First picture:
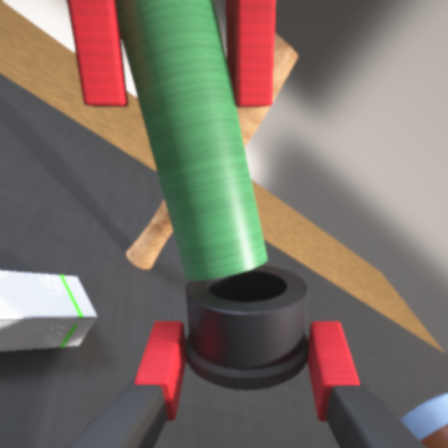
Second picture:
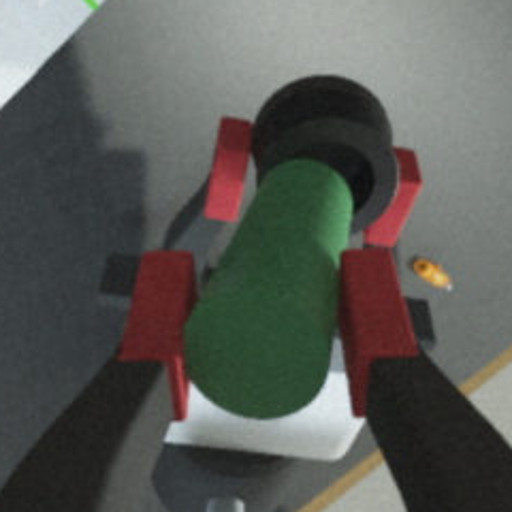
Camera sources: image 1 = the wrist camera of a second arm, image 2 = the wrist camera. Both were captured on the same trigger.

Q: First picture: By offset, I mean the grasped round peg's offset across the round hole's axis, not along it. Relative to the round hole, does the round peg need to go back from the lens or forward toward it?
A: Back from the lens, 3.1 mm.
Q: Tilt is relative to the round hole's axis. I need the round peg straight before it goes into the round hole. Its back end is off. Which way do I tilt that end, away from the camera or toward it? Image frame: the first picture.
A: Toward the camera.
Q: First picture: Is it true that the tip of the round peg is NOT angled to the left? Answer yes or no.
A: yes
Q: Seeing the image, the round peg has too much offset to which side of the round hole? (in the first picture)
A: The left
